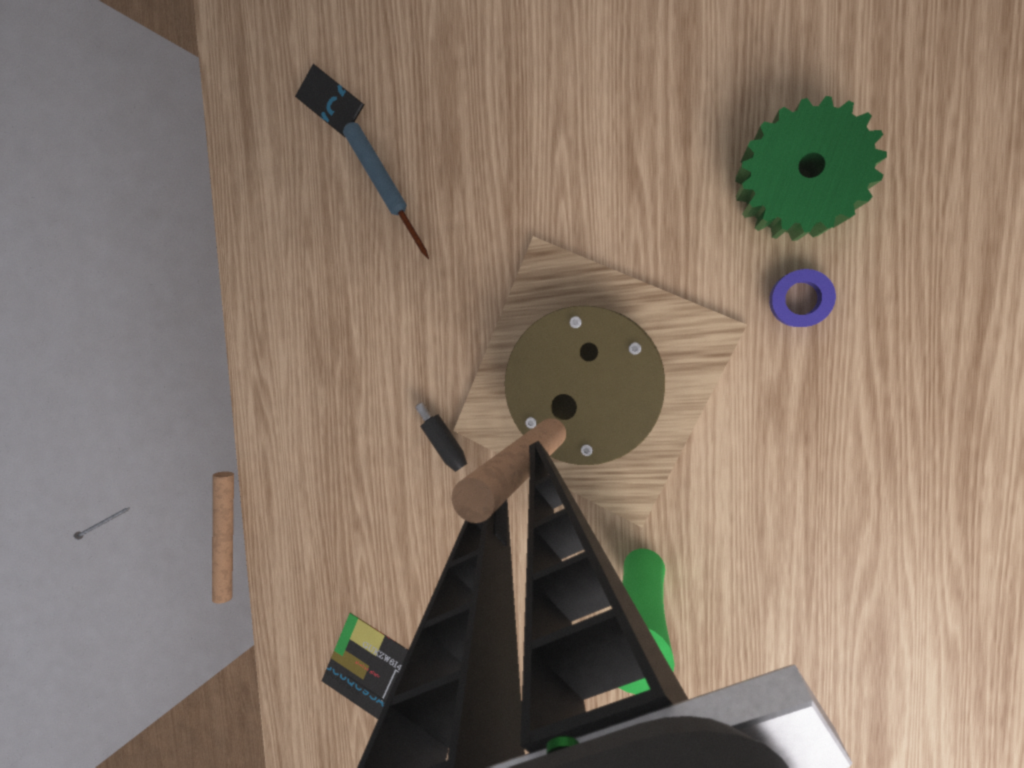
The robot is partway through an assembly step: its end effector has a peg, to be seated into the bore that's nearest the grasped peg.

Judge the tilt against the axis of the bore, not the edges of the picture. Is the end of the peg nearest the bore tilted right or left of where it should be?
right

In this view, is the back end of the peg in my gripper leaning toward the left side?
Yes

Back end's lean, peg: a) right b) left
b

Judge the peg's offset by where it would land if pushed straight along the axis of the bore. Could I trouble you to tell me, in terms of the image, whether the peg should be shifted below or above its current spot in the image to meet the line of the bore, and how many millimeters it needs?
Above, 4.3 mm

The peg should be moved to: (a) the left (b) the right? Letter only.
a
